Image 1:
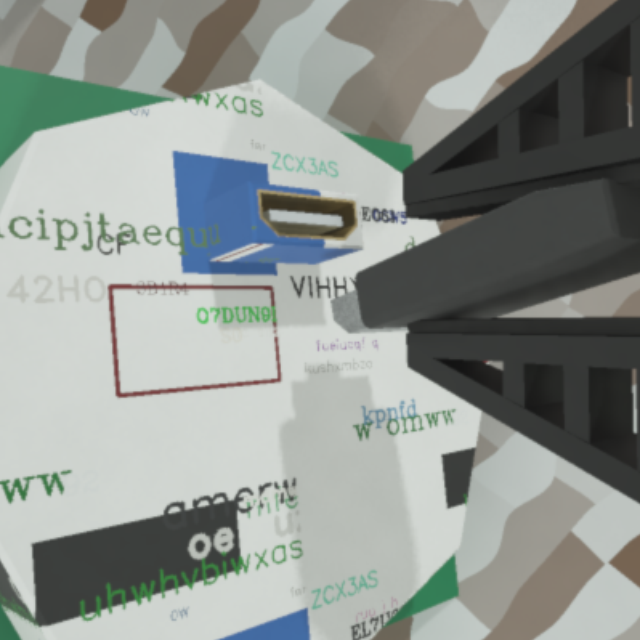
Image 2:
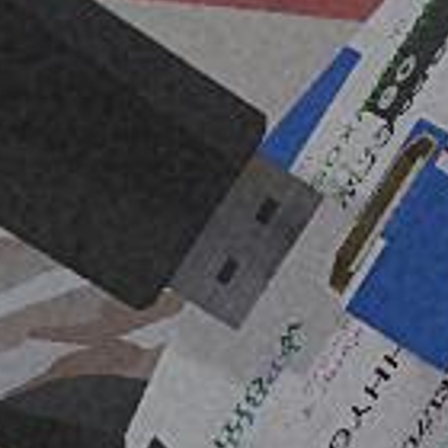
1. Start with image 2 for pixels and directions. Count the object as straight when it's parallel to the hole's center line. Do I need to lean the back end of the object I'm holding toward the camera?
No.

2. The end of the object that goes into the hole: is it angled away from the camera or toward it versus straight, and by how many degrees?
Away from the camera, 6°

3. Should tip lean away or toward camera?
toward

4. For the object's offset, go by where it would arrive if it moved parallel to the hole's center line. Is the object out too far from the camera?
Yes

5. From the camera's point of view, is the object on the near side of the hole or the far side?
The far side.

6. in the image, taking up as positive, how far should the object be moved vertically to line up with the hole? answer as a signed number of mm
+8 mm
